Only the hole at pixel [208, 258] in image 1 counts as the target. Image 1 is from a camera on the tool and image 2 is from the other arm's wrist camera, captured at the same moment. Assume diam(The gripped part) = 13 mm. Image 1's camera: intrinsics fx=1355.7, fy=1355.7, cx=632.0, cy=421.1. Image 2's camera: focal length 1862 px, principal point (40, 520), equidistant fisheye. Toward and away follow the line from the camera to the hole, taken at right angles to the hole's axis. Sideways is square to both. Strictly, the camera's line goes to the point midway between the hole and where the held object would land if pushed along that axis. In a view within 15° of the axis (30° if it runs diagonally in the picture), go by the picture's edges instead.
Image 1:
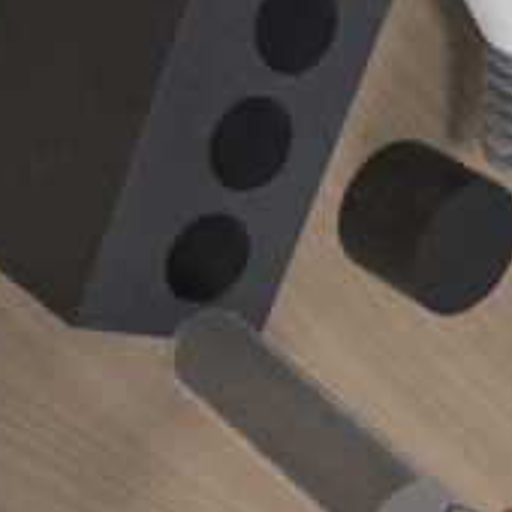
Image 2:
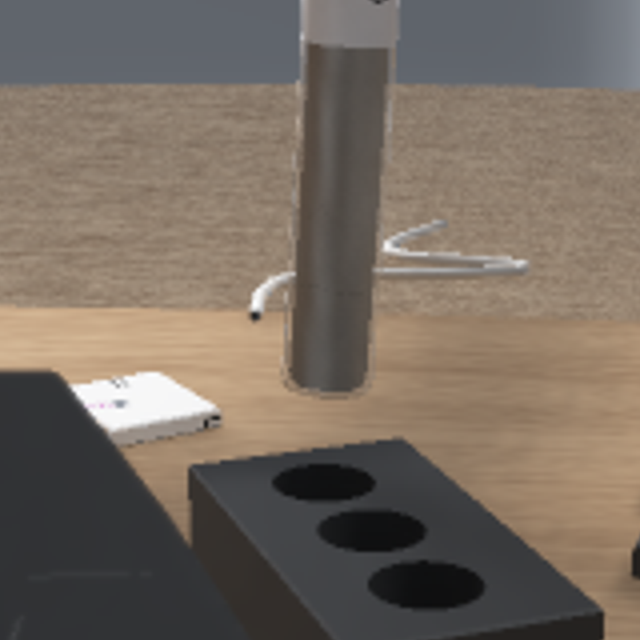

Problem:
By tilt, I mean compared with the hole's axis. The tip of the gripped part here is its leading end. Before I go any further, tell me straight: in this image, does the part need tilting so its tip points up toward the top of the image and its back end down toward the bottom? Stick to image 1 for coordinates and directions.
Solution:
No
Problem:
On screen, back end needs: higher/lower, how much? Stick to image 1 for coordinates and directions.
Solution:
Higher, 3°
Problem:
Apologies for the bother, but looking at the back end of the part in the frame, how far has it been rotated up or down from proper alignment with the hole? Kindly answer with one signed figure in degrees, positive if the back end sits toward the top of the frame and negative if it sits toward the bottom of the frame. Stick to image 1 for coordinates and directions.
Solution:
-3°
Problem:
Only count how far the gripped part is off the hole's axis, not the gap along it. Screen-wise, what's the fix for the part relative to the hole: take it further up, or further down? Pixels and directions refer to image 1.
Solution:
Take it further up on the screen.
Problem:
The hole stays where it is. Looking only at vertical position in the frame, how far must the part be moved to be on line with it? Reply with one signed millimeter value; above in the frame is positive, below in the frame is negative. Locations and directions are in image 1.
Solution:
+11 mm
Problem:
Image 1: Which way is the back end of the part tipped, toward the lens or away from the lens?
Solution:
Toward the lens
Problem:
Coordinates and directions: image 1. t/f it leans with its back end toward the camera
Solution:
true
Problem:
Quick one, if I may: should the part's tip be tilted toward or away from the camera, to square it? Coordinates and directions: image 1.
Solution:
Toward
